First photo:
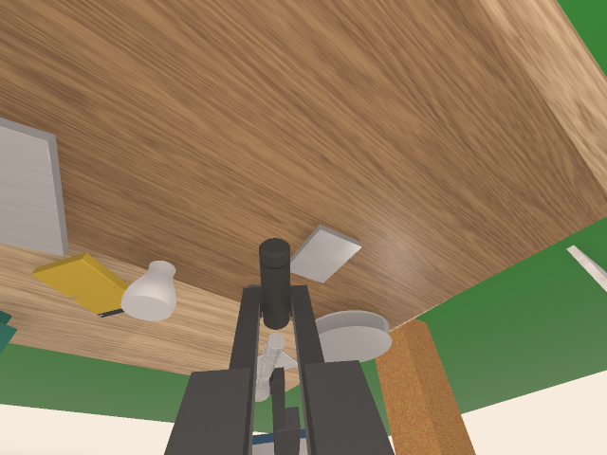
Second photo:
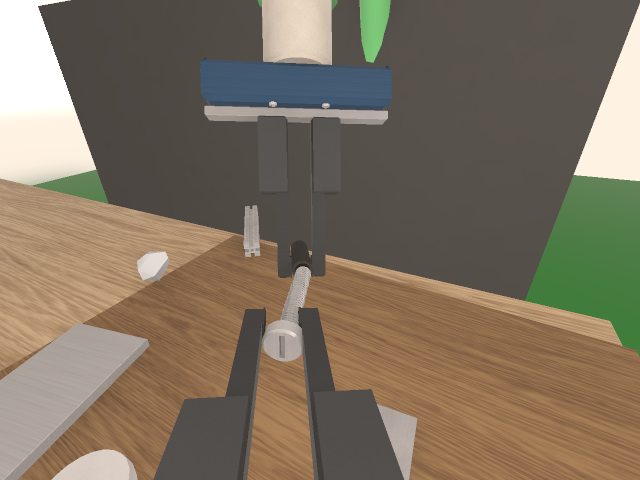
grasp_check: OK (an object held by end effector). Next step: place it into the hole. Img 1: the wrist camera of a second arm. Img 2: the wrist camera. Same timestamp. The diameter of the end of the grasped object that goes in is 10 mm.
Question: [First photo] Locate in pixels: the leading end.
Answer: (276, 340)
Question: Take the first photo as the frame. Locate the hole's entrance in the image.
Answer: (276, 319)
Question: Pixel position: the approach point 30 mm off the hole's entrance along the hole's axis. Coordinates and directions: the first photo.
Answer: (277, 354)
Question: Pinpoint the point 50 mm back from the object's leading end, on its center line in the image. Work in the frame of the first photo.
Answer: (261, 379)
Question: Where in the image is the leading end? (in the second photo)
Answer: (303, 272)
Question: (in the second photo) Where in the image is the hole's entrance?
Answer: (302, 270)
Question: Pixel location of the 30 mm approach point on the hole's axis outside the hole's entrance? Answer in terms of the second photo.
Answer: (305, 291)
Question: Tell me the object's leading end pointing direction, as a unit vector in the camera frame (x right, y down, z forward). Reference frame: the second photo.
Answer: [0.10, -0.43, 0.90]
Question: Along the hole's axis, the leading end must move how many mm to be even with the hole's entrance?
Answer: 12 mm
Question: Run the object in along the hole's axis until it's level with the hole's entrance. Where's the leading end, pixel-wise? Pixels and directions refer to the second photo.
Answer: (302, 265)
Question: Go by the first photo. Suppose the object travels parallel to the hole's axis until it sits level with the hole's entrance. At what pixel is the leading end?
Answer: (276, 325)
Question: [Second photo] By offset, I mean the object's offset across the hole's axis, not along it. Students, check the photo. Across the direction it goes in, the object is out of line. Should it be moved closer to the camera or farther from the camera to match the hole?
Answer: Farther
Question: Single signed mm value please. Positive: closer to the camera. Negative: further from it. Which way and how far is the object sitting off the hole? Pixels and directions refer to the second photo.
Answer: 4
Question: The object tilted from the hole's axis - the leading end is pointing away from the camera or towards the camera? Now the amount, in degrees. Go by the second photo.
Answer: Towards, 7°
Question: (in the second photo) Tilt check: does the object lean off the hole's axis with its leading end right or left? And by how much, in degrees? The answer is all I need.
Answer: Right, 13°
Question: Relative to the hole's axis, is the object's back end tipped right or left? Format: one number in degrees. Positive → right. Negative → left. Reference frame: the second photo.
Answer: -13
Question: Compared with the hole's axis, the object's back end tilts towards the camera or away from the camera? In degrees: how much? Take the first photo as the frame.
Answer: Away, 9°
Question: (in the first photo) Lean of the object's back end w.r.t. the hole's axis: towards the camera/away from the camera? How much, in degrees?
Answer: Away, 9°
